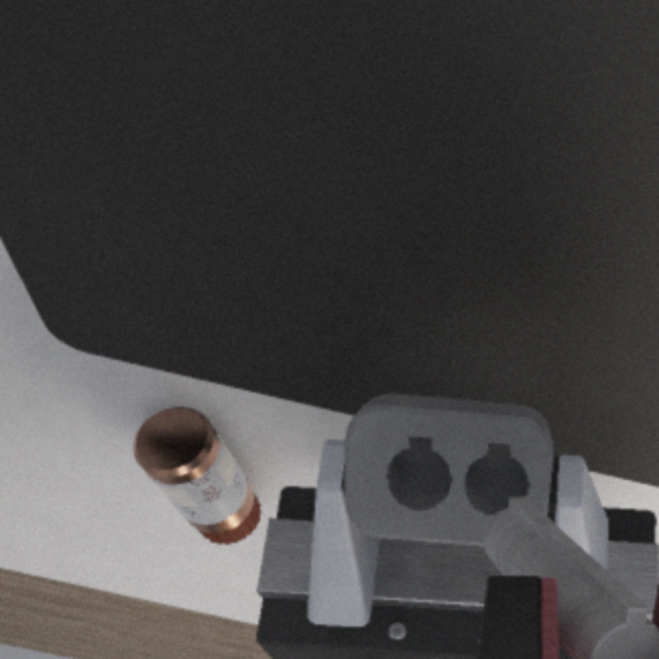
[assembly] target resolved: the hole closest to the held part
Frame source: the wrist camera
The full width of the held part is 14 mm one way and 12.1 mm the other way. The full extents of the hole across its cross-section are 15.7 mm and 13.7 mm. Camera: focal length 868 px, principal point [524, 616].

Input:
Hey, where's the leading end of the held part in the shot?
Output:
[512, 536]
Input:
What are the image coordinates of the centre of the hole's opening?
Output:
[496, 485]
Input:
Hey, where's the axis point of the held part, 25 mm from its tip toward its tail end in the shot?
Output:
[557, 584]
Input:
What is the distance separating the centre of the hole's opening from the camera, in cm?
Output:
18.8 cm
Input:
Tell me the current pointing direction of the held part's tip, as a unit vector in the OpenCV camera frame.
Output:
[-0.31, -0.40, 0.86]
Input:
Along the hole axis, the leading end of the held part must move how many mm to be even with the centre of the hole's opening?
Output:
Hard to tell when looking along the axis: roughly 6 to 26 mm. A side view would help.
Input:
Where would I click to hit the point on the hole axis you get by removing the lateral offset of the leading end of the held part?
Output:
[493, 513]
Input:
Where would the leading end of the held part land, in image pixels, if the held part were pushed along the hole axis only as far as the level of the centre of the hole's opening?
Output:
[513, 505]
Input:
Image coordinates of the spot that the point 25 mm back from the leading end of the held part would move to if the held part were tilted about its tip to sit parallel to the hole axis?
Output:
[511, 582]
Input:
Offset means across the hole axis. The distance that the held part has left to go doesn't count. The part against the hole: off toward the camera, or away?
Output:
away
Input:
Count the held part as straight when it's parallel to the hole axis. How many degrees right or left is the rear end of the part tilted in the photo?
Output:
18.0° right.
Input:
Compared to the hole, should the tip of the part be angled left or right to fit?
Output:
Right.
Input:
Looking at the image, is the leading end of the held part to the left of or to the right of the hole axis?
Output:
Right
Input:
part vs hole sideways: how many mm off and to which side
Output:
3.9 mm, right
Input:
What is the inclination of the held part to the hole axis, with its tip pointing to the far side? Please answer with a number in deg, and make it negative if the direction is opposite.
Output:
-0.4
